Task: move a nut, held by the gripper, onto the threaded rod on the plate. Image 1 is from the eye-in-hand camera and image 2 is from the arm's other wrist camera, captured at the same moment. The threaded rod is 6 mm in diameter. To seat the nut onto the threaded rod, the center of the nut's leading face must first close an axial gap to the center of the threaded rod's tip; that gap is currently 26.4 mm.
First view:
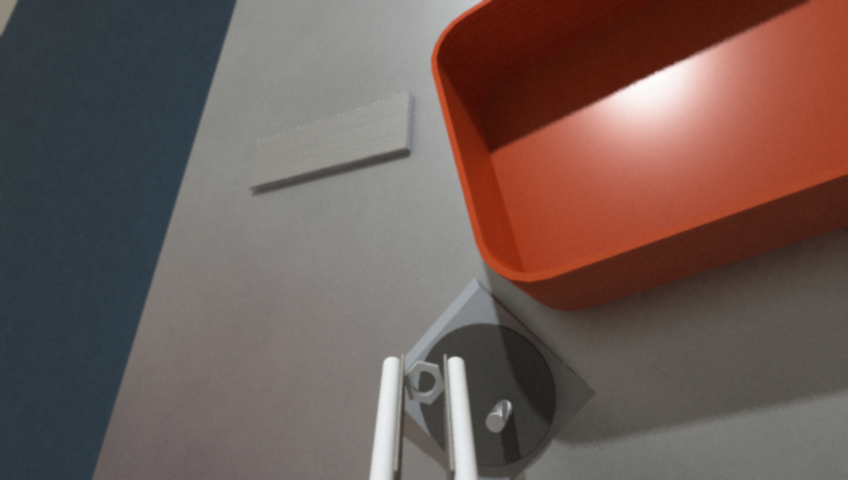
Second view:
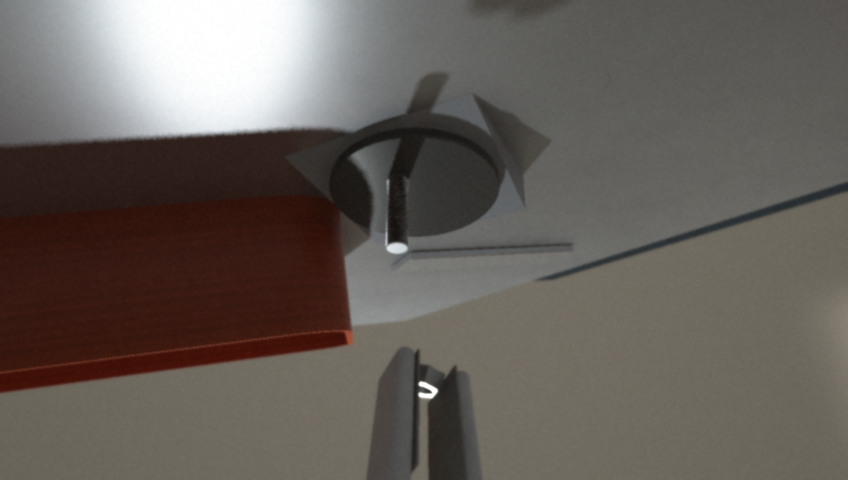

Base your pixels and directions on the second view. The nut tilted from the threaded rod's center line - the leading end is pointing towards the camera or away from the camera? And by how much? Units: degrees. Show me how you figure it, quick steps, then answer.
Leading end at (426,371)
10 mm back along its center line: (416,408)
If it were straight, that would be at (427,410)
The difference has a component of 0.8 px towards the camera
At about 0.79 px/mm, that's 0.8 / 0.79 = 1.0 mm
Its tail end leans asin(1.0 / 10) = 6° that way, so its leading end points away from the camera
So: Away, 6 degrees
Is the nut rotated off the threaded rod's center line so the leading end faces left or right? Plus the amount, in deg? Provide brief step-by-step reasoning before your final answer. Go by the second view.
Leading end at (426,371)
10 mm back along its center line: (416,408)
If it were straight, that would be at (427,410)
The difference has a component of 10.7 px left
At about 3.9 px/mm, that's 10.7 / 3.9 = 2.7 mm
Its tail end leans asin(2.7 / 10) = 16° that way, so its leading end points right
So: Right, 16 degrees
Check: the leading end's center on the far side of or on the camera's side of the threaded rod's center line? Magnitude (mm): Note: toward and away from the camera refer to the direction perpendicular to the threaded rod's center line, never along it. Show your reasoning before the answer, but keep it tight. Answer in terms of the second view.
The second view: leading end at (426,371), threaded rod at (397,248)
The first view: leading end at (424,380), threaded rod at (494,422)
Let g be the gap along the axis, d the offset away from the second view's camera, and s the offset to the right in the second view
s ≈ 7.6 mm
In the second view it looks 32.9 mm out along the axis: 0.87 g + 0.49 d - 0.02 s = 32.9
In the first view it looks -21.2 mm across the axis (right is positive): -0.83 d - 0.56 s = -21.2
Solving: g = 26.5 mm, d = 20.4 mm
So: Far side, 20.4 mm
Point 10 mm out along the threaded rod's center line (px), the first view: (489,431)
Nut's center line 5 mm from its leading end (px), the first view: (424,383)
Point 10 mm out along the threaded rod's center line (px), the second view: (396,283)
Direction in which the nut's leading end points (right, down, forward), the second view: [0.25, -0.78, 0.57]
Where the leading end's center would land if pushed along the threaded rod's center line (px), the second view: (424,282)
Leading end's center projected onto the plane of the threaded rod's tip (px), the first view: (447,367)
